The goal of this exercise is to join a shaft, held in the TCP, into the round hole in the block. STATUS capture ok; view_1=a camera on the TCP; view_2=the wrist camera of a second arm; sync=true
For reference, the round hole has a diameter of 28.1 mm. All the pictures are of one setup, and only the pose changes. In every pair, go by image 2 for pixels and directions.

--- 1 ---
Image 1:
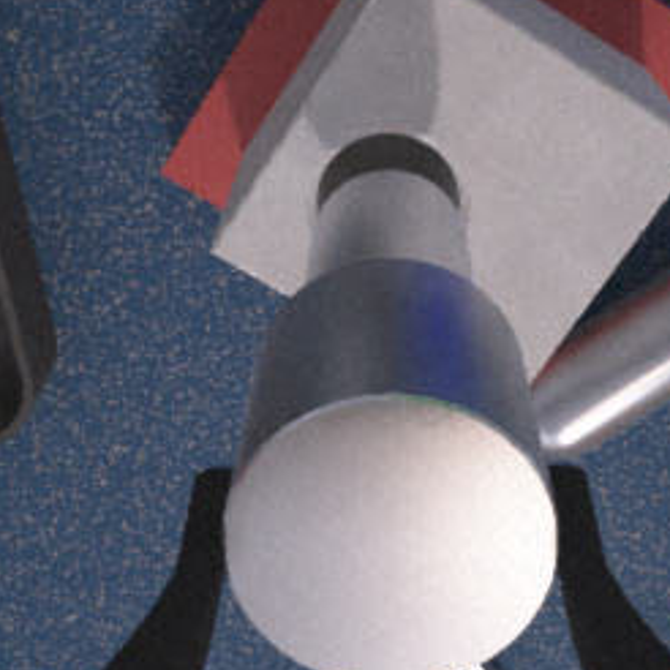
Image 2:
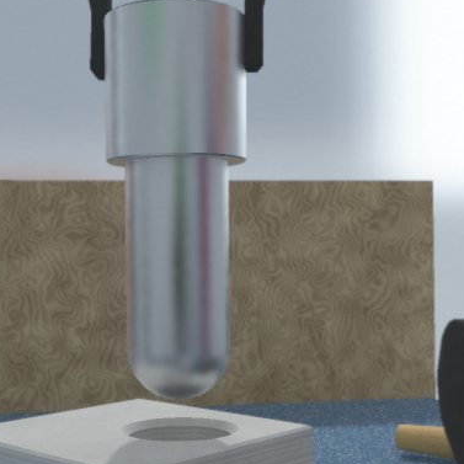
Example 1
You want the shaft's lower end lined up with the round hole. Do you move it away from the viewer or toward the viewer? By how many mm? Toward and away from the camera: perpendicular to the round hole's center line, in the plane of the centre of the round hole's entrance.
0 mm

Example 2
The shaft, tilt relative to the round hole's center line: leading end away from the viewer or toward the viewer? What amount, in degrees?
0.0°

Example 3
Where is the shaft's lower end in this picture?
(179, 398)

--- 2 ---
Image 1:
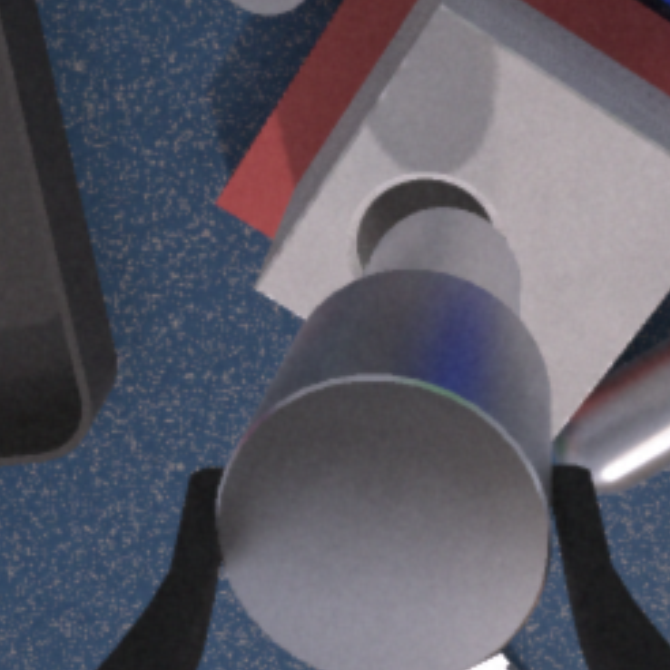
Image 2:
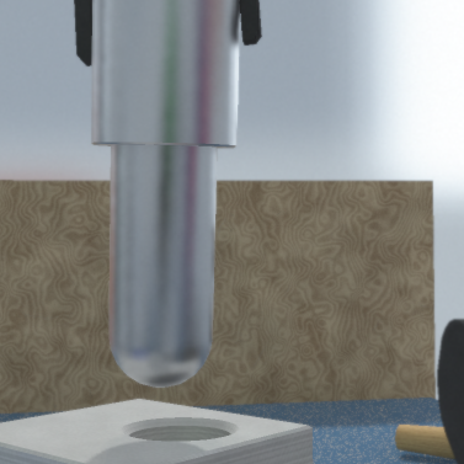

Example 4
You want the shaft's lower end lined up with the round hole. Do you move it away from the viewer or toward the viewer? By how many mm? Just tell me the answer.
Away, 1 mm

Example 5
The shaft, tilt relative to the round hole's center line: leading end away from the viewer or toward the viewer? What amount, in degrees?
Away, 5.8°

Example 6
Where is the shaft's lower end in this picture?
(159, 385)

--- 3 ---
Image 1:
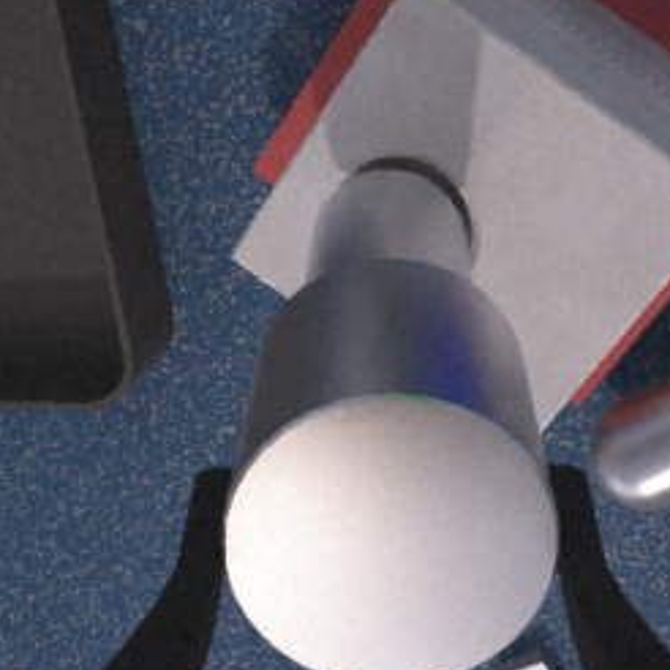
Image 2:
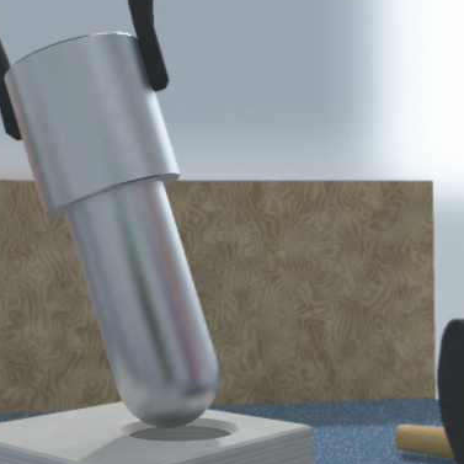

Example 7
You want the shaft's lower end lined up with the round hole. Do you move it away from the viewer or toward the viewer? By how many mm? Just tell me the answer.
Away, 3 mm

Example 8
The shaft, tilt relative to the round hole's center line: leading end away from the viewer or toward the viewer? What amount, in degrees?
Toward, 2.6°

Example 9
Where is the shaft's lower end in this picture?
(182, 424)
